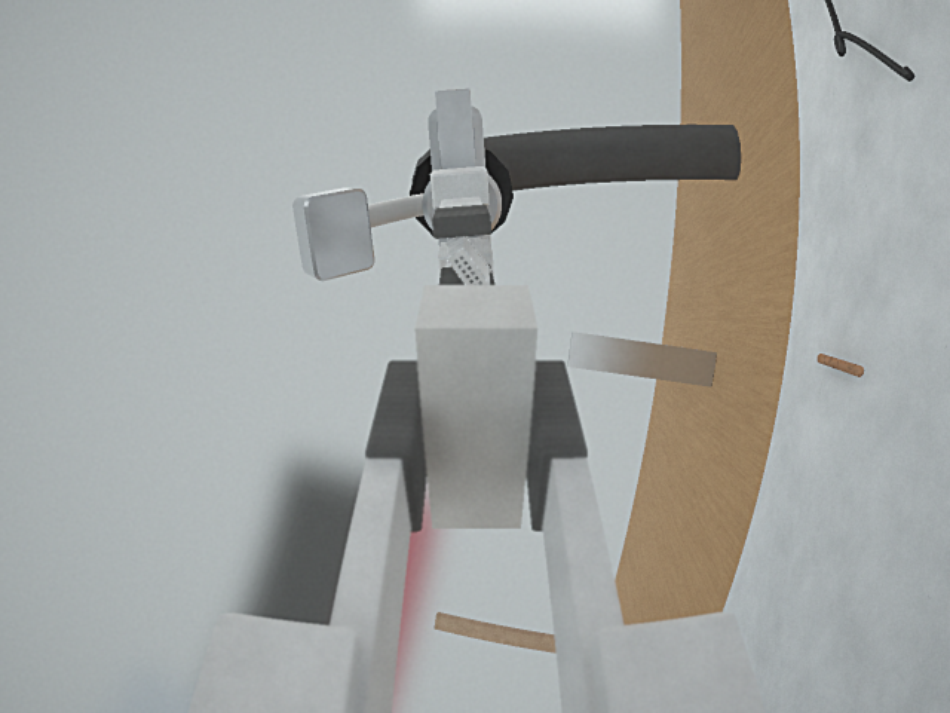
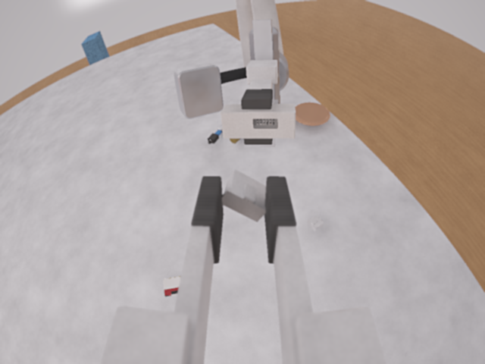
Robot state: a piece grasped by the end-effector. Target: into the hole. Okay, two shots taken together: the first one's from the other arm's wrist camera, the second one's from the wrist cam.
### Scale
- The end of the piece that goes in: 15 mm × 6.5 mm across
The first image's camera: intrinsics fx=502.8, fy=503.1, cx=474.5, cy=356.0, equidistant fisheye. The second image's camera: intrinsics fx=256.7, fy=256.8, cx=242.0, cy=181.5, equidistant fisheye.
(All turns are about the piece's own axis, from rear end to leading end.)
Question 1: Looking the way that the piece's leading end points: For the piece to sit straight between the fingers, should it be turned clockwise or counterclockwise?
counterclockwise

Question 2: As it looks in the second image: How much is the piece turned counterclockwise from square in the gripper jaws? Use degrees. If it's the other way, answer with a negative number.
-30

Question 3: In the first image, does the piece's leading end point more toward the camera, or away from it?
toward

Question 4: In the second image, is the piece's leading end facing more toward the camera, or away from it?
away
